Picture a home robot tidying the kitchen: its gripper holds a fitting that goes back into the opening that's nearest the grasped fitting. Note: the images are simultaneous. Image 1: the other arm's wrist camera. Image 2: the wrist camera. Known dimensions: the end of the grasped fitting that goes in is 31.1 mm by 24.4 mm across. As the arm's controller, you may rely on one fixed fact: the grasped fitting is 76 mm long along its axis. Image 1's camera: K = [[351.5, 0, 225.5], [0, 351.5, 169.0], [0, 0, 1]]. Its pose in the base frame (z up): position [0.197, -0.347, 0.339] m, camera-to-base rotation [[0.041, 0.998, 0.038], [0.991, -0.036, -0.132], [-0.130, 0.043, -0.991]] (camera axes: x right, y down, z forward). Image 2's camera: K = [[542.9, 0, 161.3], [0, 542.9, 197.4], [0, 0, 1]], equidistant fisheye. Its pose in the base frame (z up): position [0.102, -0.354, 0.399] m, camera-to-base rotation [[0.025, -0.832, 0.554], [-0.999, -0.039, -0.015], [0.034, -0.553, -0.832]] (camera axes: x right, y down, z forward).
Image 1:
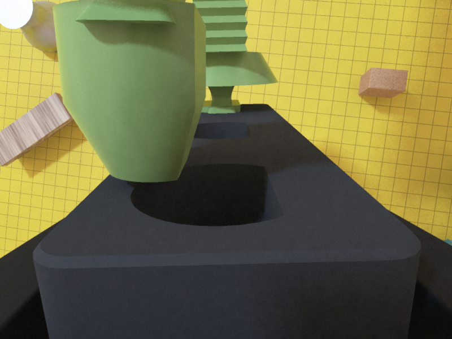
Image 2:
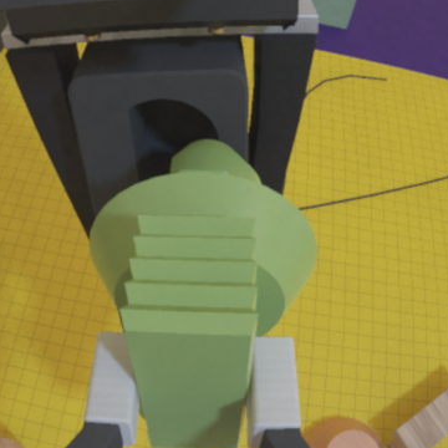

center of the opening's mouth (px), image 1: [220, 187]
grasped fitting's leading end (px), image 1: [156, 168]
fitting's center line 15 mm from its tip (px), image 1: [153, 90]
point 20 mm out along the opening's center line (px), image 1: [217, 74]
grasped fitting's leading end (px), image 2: [208, 163]
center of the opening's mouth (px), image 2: [165, 145]
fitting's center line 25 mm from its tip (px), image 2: [204, 224]
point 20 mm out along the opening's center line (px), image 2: [160, 189]
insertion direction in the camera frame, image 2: [0.06, -0.67, 0.74]
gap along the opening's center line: 2.4 mm
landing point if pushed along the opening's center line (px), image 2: [208, 158]
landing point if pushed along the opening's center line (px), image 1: [157, 180]
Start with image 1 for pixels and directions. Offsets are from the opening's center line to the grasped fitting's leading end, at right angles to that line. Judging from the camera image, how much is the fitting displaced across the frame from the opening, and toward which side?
11.9 mm toward the left
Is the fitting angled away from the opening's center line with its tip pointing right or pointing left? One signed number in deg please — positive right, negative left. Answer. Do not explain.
-2
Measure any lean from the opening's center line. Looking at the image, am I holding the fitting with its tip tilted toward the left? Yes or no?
Yes
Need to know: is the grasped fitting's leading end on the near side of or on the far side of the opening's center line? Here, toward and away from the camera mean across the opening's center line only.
far side
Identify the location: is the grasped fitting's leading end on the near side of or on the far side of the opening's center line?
far side
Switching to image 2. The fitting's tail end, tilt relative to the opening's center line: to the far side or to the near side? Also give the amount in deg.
1° to the far side
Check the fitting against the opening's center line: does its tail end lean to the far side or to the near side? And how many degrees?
1° to the far side
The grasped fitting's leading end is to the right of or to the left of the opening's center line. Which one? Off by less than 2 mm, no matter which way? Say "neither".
right
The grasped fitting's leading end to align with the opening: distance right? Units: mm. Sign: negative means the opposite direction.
-13.0
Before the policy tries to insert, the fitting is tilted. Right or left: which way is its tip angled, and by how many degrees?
Right, 2 degrees
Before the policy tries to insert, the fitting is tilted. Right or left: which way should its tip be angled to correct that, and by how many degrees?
Left, 2 degrees
